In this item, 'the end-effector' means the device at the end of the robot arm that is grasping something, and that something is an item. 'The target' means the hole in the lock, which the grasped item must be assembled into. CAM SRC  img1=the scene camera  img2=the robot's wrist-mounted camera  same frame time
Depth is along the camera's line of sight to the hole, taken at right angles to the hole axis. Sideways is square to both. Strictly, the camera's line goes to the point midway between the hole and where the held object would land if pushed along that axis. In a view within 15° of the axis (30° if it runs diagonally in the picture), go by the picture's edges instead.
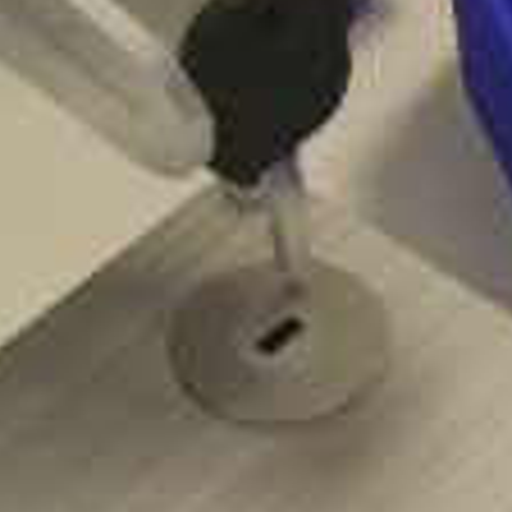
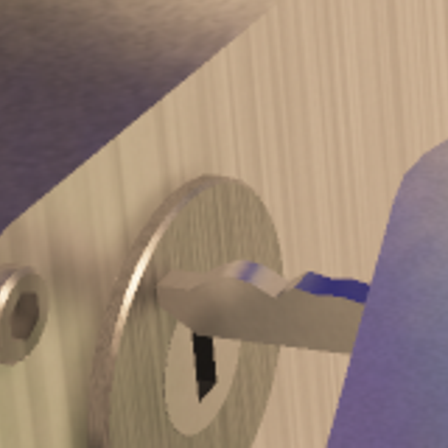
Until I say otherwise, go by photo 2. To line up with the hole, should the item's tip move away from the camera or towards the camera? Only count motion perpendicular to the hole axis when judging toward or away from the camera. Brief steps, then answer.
Photo 2: tip at (165, 287), hole at (203, 355)
Photo 1: tip at (302, 277), hole at (280, 336)
Let g be the gap along the axis, d the offset away from photo 2's camera, and s the offset downward in photo 2
s ≈ -4.5 mm
In photo 2 it looks -4.0 mm out along the axis: 0.89 g + 0.46 d + 0.01 s = -4.0
In photo 1 it looks 6.7 mm out along the axis: 0.69 g - 0.72 d - 0.01 s = 6.7
Solving: g = 0.2 mm, d = -9.0 mm
Answer: Away
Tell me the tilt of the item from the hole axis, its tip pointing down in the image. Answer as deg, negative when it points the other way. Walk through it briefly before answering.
Tip at (165, 287)
10 mm back along its center line: (278, 301)
If it were straight, that would be at (281, 307)
The difference has a component of 5.5 px up in the image
At about 13.97 px/mm, that's 5.5 / 13.97 = 0.4 mm
Its rear end leans asin(0.4 / 10) = 2° that way, so its tip points down in the image
Answer: 2
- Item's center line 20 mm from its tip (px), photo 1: (281, 154)
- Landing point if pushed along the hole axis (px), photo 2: (162, 287)
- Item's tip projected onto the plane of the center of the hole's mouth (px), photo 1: (302, 279)
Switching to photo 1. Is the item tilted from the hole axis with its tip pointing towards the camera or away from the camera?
Towards
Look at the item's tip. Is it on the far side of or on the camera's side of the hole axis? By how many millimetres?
9.1 mm to the far side
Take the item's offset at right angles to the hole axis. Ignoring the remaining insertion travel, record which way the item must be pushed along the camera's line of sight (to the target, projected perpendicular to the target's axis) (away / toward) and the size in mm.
Toward, 9.1 mm
